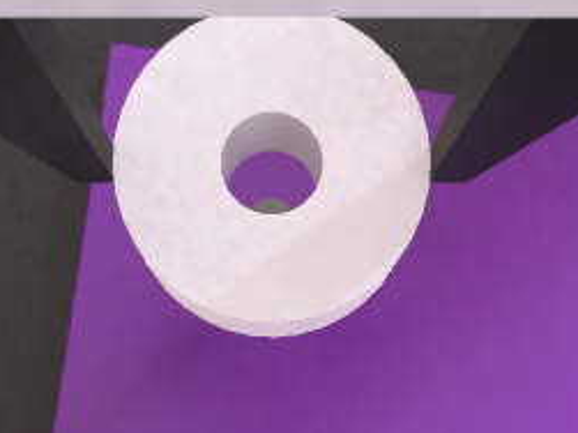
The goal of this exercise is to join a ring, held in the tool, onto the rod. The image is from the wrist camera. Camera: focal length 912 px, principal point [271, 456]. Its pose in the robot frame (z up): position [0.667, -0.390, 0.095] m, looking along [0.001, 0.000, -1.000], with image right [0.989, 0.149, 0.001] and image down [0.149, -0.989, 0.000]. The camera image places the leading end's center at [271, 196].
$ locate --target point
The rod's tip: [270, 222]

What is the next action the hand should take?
It's lined up and straight, so guide it straight on.
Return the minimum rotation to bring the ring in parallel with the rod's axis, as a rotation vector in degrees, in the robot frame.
[0, 0, 0]
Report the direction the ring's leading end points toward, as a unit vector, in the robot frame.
[0.00, 0.00, -1.00]
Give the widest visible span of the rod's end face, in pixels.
49 px
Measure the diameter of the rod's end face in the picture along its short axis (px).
48 px
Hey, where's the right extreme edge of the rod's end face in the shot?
[295, 222]
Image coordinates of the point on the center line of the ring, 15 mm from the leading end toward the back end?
[271, 165]
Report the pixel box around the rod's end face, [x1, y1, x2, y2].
[246, 198, 295, 247]
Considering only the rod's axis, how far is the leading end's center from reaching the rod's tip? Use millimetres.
Can't tell exactly from nearly end-on: about 8 to 25 mm. A look from the side would settle it.
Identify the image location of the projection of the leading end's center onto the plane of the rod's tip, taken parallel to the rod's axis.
[271, 215]
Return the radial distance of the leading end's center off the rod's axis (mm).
1.2 mm
